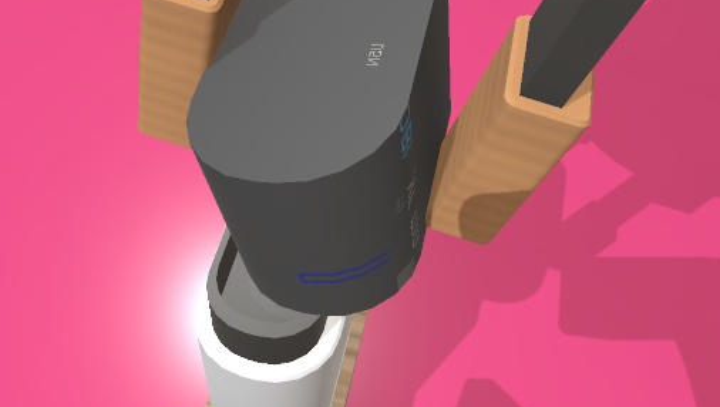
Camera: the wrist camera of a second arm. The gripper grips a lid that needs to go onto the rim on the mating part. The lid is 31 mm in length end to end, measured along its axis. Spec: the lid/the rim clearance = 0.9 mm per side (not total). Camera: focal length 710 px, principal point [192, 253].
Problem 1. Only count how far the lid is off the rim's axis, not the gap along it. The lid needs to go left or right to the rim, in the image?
Left

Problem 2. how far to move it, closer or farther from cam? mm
farther, 0.9 mm

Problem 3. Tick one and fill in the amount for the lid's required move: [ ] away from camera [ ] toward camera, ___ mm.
Away from camera, 0.9 mm

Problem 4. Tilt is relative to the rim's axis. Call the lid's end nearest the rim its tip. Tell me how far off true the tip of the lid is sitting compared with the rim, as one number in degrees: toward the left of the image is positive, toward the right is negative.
-12°

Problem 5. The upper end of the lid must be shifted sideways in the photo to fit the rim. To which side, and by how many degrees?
Right, 12°

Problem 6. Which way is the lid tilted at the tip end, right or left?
Right
